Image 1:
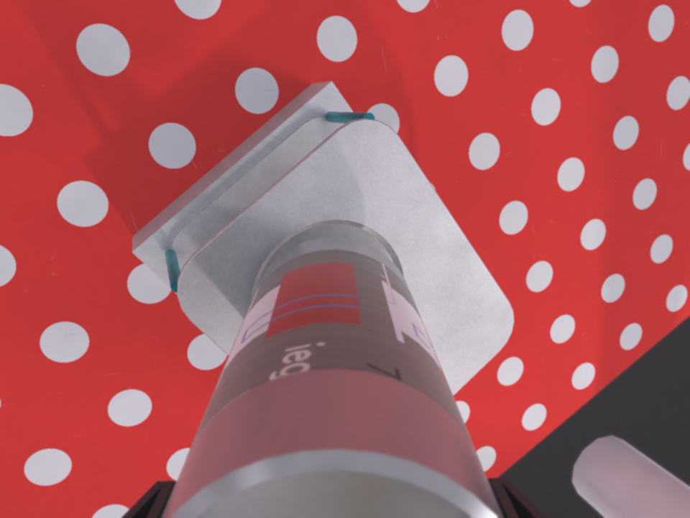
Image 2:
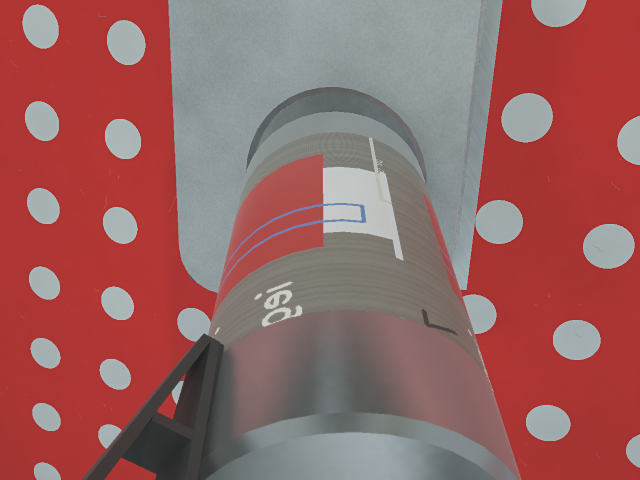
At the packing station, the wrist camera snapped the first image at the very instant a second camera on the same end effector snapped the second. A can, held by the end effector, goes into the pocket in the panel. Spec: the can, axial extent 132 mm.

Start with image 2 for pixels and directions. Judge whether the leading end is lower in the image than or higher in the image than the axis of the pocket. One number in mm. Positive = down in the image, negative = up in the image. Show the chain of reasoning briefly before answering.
Leading end at (333, 195), pocket at (333, 181)
Gap along the axis ≈ 12.3 mm
Pushed straight in, it lands at (341, 187)
Its miss has a component of 4.7 px down in the image
Scale that way ≈ 2.65 px/mm
Offset = 4.7 / 2.65 = 1.8 mm
So: 1.8
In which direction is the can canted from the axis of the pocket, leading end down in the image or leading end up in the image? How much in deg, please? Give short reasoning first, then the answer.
Leading end at (333, 195)
50 mm back along its center line: (336, 277)
If it were straight, that would be at (290, 241)
The difference has a component of 35.1 px down in the image
At about 3.35 px/mm, that's 35.1 / 3.35 = 10.5 mm
Its back end leans asin(10.5 / 50) = 12° that way, so its leading end points up in the image
So: up, 12°
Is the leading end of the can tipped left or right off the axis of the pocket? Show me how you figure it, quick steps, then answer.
Leading end at (333, 195)
50 mm back along its center line: (336, 277)
If it were straight, that would be at (290, 241)
The difference has a component of 44.2 px right
At about 3.47 px/mm, that's 44.2 / 3.47 = 12.7 mm
Its back end leans asin(12.7 / 50) = 15° that way, so its leading end points left
So: left
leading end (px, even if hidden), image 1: (333, 312)
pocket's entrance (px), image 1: (331, 299)
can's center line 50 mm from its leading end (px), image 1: (333, 374)
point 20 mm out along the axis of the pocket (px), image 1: (348, 316)
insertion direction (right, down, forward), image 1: [-0.35, -0.26, 0.90]
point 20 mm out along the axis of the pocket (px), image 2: (318, 195)
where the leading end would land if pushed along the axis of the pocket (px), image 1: (323, 302)
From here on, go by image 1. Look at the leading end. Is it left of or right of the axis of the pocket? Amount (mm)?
left, 3.6 mm
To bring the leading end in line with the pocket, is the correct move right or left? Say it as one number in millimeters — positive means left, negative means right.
-3.6
